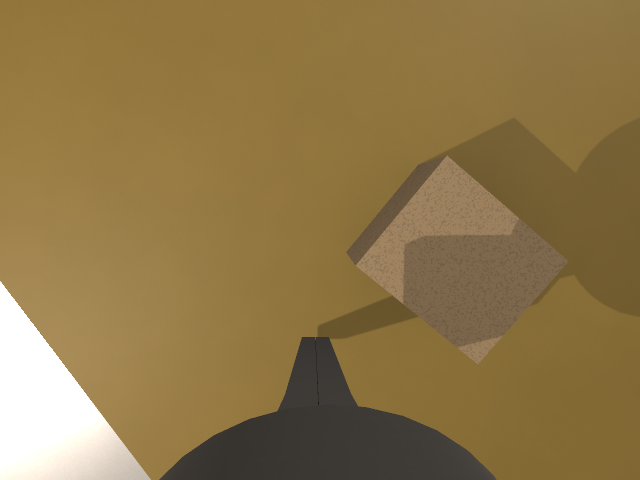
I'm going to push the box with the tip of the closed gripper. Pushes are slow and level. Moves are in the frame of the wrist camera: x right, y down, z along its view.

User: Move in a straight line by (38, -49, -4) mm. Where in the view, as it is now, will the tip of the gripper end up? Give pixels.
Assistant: (398, 238)

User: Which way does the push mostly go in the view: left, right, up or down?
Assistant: up

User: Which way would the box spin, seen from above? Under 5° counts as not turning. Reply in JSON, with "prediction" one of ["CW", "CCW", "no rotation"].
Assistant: {"prediction": "CW"}
